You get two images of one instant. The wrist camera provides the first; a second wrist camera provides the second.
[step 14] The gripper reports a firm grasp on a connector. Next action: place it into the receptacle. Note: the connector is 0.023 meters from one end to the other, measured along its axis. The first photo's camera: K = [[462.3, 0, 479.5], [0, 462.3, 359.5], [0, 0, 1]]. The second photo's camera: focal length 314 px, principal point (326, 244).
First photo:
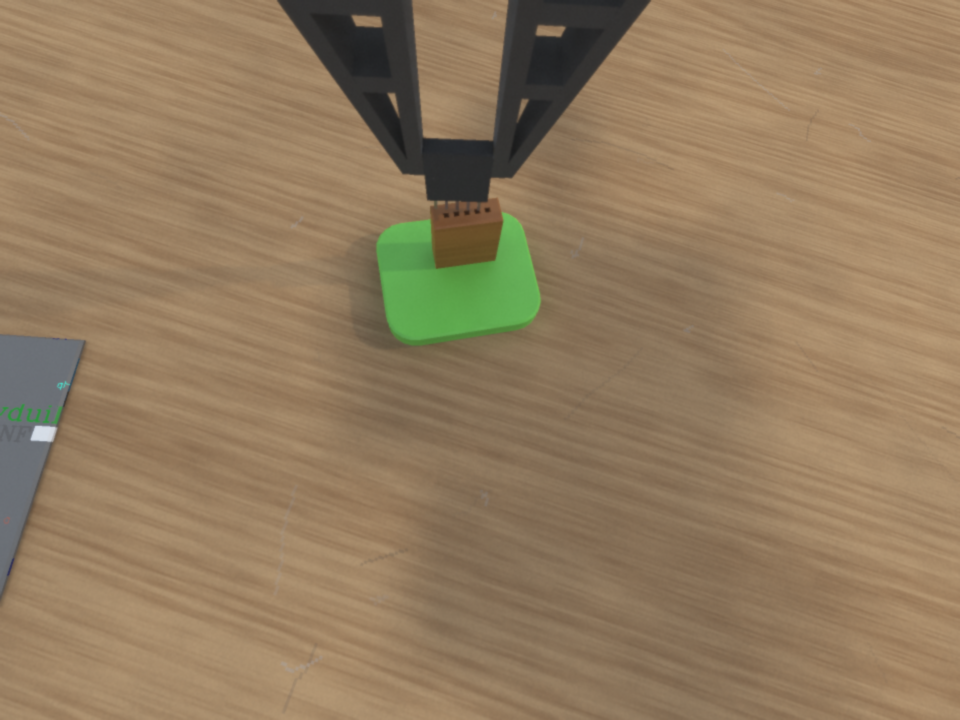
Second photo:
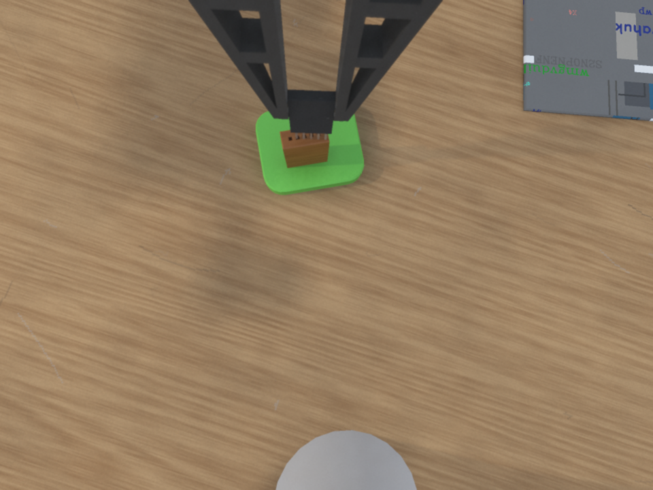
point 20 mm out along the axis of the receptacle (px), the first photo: (471, 151)
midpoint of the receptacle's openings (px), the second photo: (304, 136)
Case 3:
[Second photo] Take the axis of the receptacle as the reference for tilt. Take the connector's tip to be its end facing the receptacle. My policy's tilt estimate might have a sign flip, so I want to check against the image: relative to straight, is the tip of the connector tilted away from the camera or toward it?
The tip is tilted toward the camera.
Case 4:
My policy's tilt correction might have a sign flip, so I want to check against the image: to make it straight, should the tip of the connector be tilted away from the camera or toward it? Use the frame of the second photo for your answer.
The tip should be tilted away from the camera.
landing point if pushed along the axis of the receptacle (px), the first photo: (457, 209)
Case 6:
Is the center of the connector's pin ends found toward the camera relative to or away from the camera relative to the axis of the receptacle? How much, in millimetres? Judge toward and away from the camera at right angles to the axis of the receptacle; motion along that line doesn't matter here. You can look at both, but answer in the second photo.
toward, 1 mm
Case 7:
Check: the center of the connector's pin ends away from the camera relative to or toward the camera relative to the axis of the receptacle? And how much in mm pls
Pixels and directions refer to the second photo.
toward, 1 mm
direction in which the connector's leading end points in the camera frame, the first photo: [-0.06, 0.20, 0.98]
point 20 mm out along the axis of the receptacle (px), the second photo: (302, 105)
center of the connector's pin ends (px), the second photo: (311, 138)
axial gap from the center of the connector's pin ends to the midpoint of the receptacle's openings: 0 mm
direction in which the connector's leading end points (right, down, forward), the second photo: [-0.06, 0.20, 0.98]
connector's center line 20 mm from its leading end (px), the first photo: (458, 155)
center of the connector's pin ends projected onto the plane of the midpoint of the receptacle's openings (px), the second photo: (311, 138)
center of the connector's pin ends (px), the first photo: (457, 208)
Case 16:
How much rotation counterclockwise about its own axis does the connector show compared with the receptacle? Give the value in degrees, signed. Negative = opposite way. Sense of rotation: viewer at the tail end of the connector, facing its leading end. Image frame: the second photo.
-10.9
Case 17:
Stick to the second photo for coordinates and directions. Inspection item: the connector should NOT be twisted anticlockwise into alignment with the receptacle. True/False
False
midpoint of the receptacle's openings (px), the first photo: (466, 212)
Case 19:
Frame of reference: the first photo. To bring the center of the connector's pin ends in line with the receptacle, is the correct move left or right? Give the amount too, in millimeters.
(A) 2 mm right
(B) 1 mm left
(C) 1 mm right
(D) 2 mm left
A
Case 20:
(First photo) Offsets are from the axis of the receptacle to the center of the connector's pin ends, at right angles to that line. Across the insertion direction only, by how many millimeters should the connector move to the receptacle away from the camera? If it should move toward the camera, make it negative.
-1 mm
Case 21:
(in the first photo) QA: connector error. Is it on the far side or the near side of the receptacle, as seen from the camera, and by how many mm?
Far side, 1 mm
